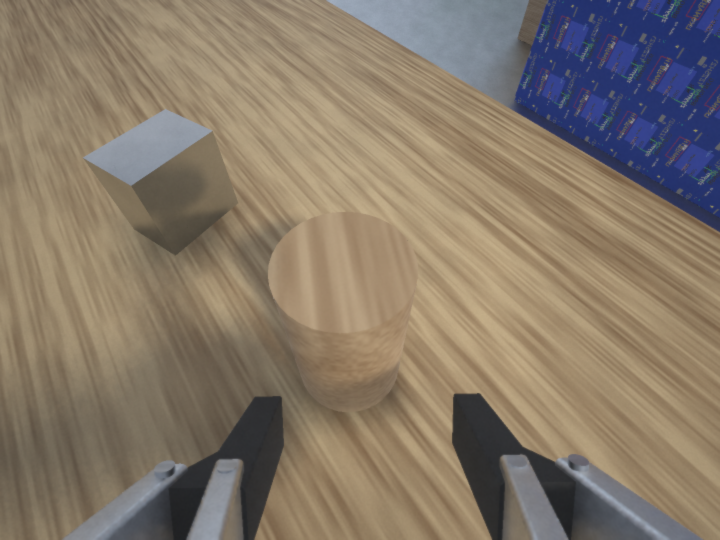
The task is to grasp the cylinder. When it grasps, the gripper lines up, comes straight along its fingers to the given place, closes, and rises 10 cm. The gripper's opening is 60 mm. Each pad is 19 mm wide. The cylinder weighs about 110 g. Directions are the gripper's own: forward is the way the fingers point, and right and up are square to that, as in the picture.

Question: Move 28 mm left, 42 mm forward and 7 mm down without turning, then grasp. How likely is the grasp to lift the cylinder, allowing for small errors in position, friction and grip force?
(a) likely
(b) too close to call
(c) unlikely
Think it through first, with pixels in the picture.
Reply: Open fingertips: [240, 386] and [369, 384]
Their height above the table: 18 mm
Way in: a finger hits the cylinder at [371, 380].
Answer: c
